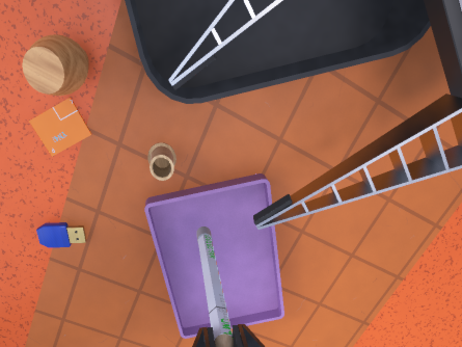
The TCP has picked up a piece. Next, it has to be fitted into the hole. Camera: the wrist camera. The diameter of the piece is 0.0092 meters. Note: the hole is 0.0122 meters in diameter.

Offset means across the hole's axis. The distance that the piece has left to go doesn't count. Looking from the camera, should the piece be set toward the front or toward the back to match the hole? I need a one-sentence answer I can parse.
It should be set toward the front.

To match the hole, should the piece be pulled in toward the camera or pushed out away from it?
Pulled in

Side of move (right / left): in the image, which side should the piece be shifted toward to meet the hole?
Left
